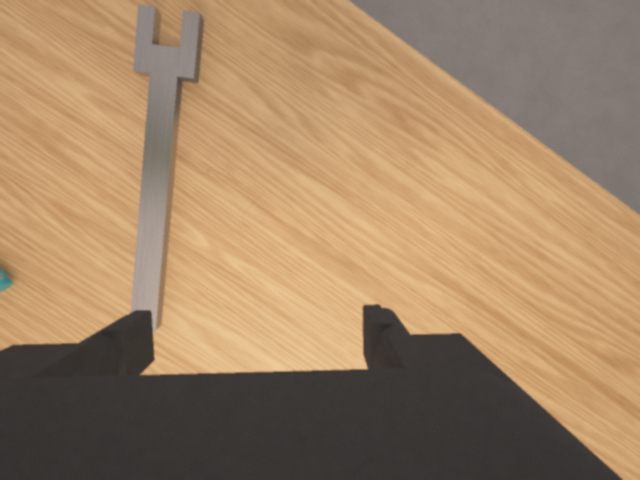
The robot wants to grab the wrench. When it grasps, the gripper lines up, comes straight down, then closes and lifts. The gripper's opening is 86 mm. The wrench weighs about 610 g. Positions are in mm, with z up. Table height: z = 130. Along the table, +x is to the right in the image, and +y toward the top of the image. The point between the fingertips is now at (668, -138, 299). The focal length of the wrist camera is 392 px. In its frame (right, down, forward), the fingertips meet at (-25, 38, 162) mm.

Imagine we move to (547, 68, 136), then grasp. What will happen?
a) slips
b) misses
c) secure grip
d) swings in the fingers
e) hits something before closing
e

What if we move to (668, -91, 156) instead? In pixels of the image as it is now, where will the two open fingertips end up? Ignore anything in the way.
(228, 213) and (341, 210)

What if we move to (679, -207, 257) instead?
(211, 435) and (372, 430)

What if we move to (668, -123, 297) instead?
(154, 299) and (362, 294)

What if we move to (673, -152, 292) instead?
(173, 361) and (371, 356)

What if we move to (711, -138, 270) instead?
(266, 315) and (443, 310)

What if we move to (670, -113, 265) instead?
(184, 263) and (359, 258)

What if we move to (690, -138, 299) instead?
(205, 335) and (414, 330)

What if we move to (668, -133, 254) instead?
(189, 298) and (352, 294)
